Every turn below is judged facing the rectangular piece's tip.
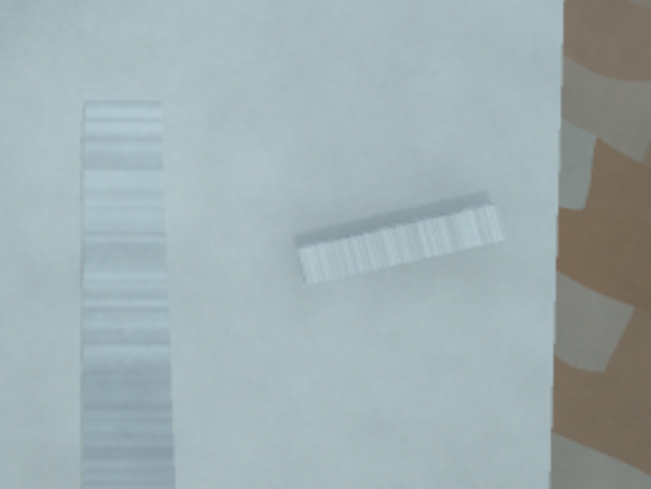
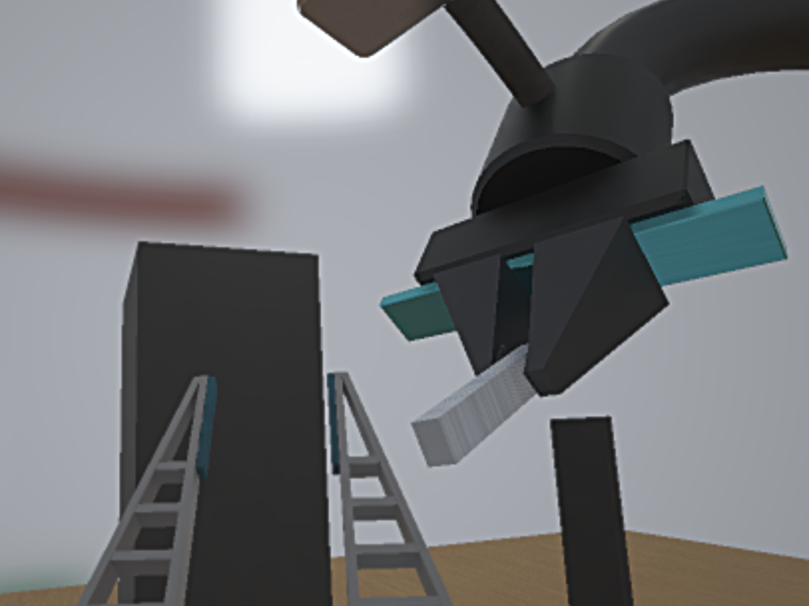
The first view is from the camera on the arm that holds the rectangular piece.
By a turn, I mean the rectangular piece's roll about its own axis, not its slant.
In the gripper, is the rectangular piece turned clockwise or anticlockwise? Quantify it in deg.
Anticlockwise, 4 degrees
